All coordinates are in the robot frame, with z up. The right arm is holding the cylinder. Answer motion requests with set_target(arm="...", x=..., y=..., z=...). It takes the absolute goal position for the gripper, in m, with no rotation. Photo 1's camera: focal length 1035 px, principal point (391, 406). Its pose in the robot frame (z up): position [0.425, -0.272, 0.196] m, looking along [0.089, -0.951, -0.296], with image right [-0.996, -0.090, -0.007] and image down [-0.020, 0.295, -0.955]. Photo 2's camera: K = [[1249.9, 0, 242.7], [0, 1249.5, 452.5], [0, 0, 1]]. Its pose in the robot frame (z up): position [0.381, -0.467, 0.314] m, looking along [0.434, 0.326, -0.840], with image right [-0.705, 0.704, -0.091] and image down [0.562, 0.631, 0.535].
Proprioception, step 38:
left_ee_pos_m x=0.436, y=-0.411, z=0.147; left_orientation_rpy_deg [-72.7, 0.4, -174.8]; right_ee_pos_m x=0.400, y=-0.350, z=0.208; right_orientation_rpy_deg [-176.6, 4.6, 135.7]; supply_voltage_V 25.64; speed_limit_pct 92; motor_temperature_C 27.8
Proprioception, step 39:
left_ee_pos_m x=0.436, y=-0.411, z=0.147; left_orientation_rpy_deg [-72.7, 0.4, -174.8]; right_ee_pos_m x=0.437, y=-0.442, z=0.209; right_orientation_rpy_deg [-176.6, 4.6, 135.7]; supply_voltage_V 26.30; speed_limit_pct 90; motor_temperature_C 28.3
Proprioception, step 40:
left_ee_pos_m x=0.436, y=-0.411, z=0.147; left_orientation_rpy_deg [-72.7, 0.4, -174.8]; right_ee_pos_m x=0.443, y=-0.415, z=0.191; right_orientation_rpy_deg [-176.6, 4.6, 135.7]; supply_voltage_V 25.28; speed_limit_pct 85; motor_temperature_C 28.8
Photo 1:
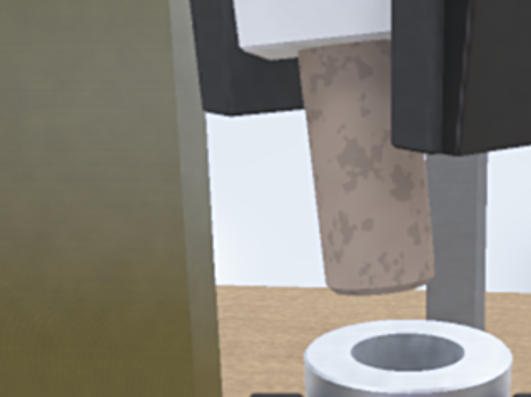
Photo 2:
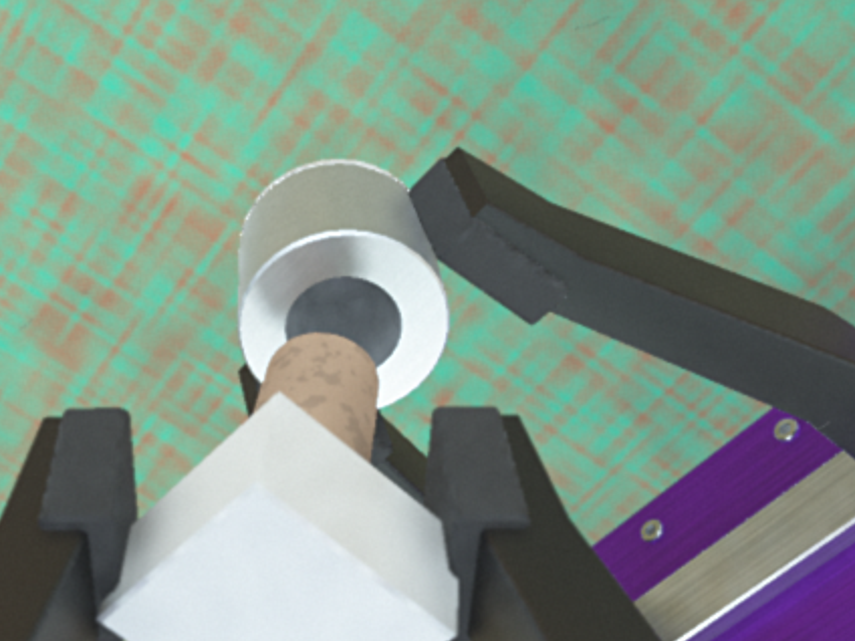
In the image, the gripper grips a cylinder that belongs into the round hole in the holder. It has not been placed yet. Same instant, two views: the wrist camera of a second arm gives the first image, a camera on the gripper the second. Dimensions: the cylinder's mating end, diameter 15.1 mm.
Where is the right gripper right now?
x=0.443, y=-0.415, z=0.191
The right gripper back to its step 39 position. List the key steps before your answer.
Now at x=0.443, y=-0.415, z=0.191
Move by x=-0.006, y=-0.027, z=0.018
x: 0.443 - 0.006 = 0.437
y: -0.415 - 0.027 = -0.442
z: 0.191 + 0.018 = 0.209
Answer: set_target(arm="right", x=0.437, y=-0.442, z=0.209)
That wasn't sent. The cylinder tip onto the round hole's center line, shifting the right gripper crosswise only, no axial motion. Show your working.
Now at x=0.443, y=-0.415, z=0.191
Move by x=-0.004, y=0.001, z=0.000
x: 0.443 - 0.004 = 0.439
y: -0.415 + 0.001 = -0.414
z: 0.191 + 0.000 = 0.191
Answer: set_target(arm="right", x=0.439, y=-0.414, z=0.191)
